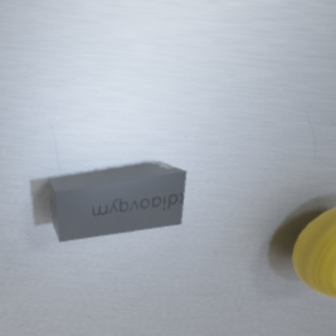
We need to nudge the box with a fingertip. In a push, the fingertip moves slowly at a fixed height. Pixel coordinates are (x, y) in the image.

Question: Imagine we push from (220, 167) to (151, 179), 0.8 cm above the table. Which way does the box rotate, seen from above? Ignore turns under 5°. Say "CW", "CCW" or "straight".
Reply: straight
